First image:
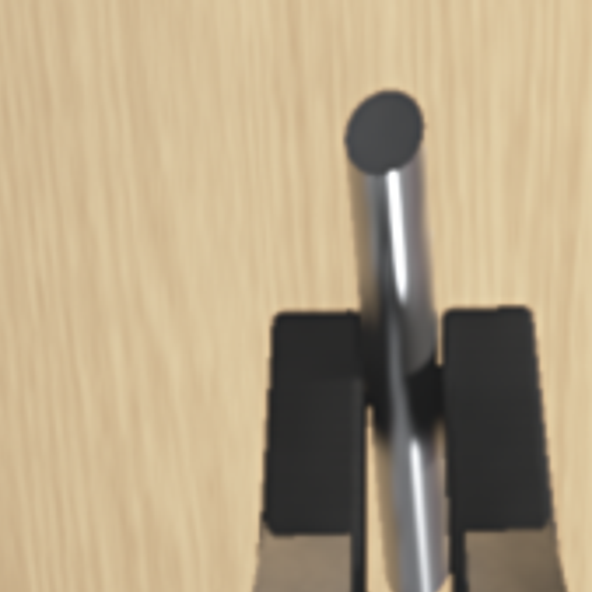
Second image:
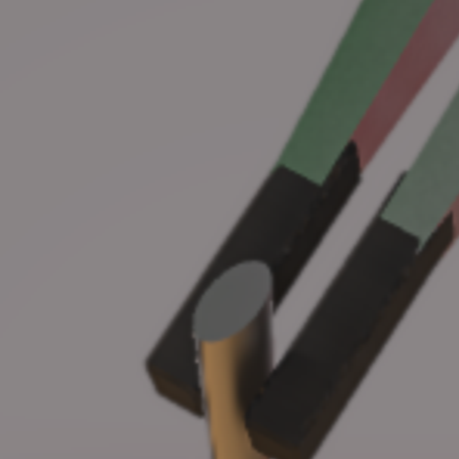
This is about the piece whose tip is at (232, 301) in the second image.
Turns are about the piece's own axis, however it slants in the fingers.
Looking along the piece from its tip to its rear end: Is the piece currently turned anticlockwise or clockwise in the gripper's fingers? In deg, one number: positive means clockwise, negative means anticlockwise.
5
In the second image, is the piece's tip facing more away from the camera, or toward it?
toward
